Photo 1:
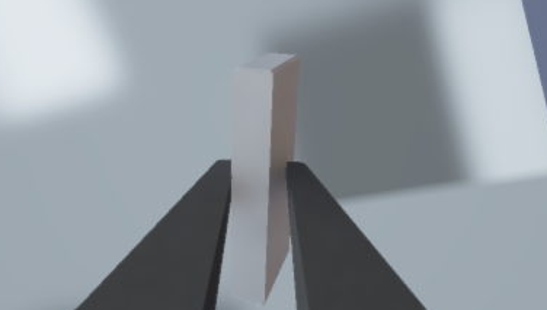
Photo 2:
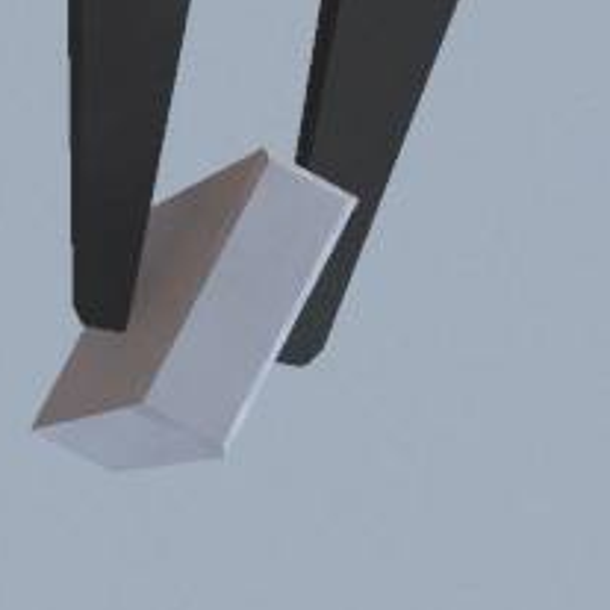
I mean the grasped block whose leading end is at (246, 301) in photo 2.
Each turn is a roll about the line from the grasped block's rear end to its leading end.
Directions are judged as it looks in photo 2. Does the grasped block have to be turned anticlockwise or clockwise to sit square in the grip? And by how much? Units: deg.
17° anticlockwise
